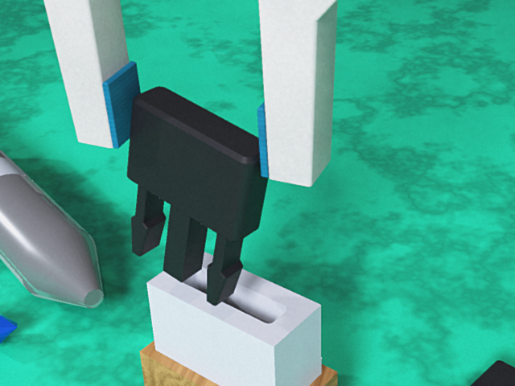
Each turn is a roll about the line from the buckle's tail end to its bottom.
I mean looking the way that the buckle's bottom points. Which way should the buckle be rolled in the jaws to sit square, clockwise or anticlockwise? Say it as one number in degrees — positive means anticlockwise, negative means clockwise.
+13

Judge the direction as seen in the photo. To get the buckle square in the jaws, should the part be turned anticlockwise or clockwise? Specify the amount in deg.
anticlockwise, 13°

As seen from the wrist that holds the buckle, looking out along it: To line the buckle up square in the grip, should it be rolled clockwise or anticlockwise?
anticlockwise
